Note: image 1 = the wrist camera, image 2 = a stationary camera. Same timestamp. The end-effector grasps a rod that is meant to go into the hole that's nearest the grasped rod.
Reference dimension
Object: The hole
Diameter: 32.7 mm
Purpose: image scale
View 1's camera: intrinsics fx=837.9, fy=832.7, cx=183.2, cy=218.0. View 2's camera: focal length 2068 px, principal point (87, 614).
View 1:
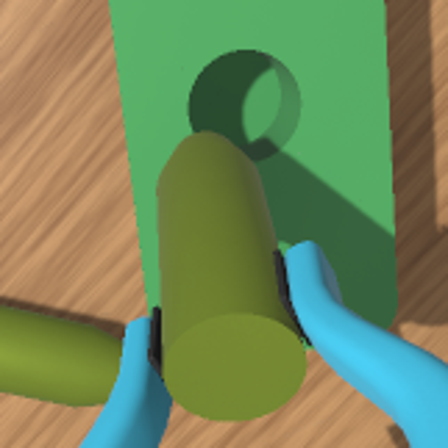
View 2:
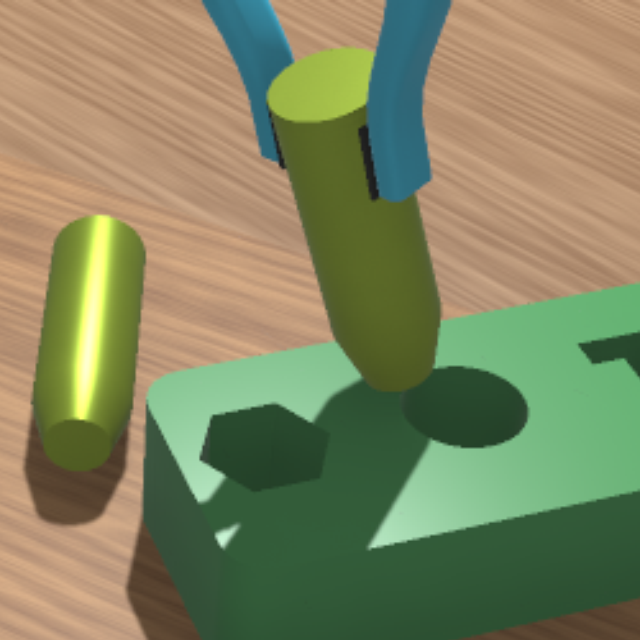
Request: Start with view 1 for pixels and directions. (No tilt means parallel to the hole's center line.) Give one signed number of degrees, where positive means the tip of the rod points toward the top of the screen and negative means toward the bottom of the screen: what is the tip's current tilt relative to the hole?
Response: 17
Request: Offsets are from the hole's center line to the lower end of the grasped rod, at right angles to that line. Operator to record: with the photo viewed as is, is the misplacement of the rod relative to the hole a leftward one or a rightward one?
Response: Leftward
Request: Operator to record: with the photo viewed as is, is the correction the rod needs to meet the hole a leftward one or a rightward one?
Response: Rightward
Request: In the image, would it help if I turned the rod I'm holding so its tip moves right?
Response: No
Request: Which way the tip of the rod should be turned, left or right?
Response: It should be turned to the left.
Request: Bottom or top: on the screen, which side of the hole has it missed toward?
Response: bottom
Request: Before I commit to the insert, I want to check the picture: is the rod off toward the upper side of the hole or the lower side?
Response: It's off toward the lower side in the picture.
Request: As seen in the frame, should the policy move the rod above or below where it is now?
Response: Above
